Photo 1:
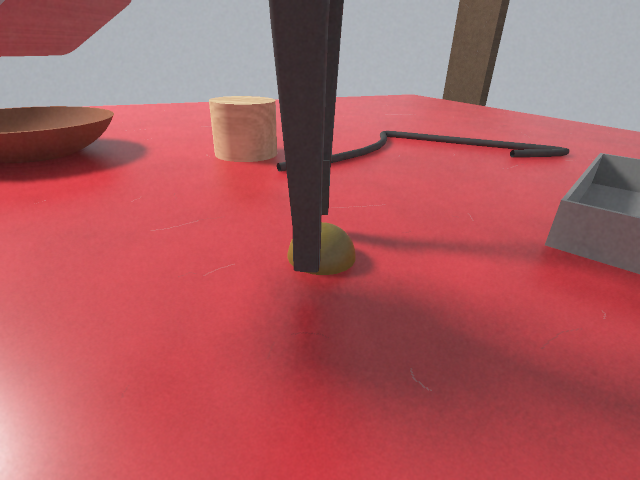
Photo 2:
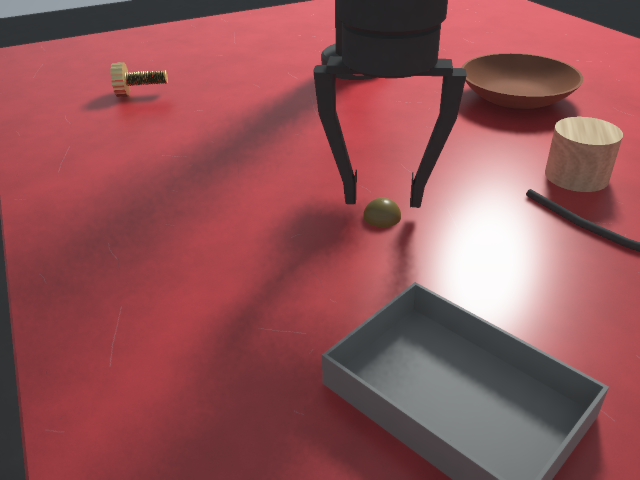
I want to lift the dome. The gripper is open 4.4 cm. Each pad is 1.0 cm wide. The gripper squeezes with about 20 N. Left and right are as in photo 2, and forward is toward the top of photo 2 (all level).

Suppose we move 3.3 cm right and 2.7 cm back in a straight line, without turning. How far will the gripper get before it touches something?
About 1.3 cm
